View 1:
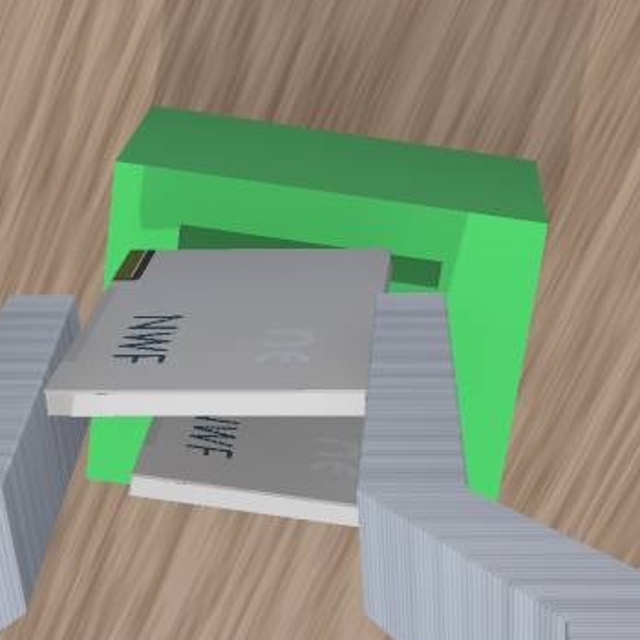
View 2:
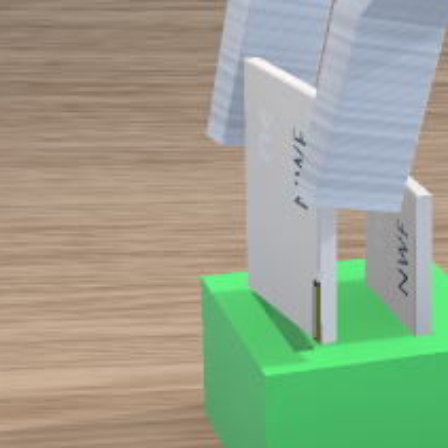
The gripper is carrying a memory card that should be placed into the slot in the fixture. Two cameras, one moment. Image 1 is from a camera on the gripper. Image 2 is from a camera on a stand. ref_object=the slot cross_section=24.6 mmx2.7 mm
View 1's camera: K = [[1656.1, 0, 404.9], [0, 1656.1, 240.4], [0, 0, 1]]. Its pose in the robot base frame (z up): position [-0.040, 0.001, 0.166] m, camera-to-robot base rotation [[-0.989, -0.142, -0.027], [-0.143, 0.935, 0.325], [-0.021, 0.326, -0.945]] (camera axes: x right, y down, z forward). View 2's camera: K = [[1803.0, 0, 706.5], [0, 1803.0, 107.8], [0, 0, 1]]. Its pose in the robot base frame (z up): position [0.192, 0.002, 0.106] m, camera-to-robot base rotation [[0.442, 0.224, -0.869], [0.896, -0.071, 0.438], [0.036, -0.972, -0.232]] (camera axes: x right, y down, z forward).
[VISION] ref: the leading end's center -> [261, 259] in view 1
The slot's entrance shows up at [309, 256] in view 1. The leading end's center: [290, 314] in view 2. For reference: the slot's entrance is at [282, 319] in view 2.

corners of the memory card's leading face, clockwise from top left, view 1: [130, 249], [391, 247], [392, 268], [132, 270]
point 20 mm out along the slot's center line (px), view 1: [291, 338]
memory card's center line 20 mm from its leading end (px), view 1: [229, 342]
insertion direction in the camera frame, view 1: [0.02, -0.33, 0.95]
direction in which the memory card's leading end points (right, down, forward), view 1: [0.05, -0.32, 0.95]
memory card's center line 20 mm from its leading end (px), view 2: [289, 168]
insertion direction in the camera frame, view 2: [-0.04, 0.97, 0.23]
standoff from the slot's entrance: 0.22 cm
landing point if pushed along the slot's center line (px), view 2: [290, 330]
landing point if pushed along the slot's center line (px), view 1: [263, 250]

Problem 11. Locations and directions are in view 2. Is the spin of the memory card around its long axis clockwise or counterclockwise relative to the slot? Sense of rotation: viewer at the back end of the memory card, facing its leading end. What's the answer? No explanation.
counterclockwise

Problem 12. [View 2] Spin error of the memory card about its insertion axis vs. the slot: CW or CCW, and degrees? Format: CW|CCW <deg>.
CCW 10

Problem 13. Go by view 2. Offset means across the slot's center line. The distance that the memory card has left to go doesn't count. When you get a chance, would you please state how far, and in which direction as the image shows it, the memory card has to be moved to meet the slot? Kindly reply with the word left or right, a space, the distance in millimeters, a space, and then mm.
left 1.1 mm

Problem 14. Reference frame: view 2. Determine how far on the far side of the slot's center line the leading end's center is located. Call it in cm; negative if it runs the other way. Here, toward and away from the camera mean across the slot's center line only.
-0.42

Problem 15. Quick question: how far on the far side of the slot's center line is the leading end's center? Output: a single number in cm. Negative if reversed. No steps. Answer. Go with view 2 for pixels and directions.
-0.42

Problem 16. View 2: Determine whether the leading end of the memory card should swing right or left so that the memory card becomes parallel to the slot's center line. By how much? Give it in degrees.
0°

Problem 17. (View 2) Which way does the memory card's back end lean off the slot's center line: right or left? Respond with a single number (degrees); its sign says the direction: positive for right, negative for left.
0

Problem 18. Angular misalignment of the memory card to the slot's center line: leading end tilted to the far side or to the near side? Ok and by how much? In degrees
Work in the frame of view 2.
1° to the far side

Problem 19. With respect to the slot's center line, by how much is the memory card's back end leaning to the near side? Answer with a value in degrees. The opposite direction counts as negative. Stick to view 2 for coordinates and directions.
1
